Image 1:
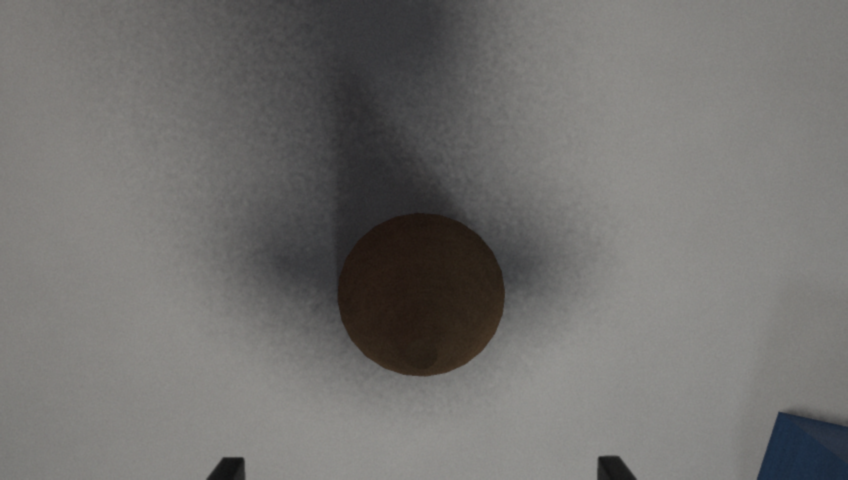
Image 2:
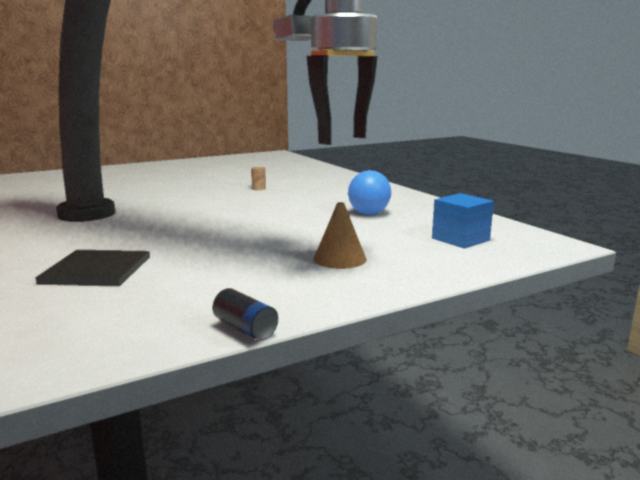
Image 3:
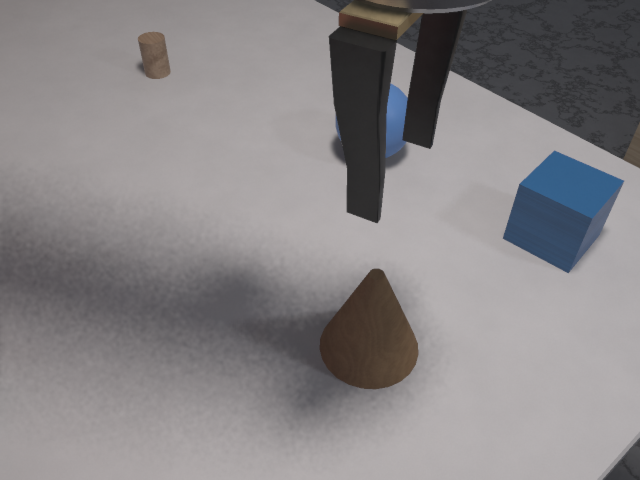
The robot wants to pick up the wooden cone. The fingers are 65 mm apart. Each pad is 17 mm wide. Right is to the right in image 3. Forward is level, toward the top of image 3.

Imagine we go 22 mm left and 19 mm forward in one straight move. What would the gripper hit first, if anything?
Nothing
